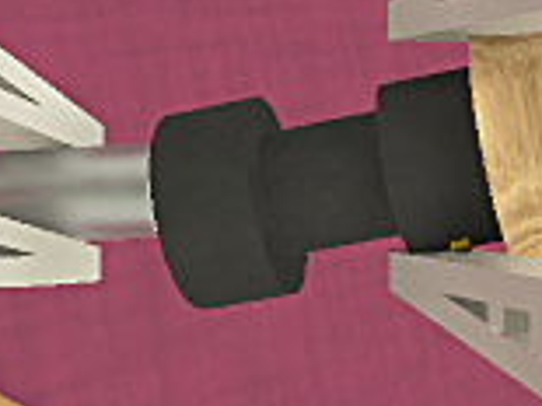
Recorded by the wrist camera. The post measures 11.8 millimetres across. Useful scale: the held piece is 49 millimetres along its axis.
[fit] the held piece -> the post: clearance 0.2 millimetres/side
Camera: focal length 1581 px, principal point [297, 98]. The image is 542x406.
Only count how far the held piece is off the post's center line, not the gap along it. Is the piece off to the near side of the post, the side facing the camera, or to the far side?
near
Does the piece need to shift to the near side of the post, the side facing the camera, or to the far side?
far
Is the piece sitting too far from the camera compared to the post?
No
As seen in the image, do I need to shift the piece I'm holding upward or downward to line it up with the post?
upward
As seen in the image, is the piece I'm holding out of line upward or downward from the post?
downward
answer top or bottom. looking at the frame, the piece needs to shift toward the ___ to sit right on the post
top
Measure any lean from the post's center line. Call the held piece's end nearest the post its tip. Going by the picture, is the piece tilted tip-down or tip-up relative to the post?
tip-down
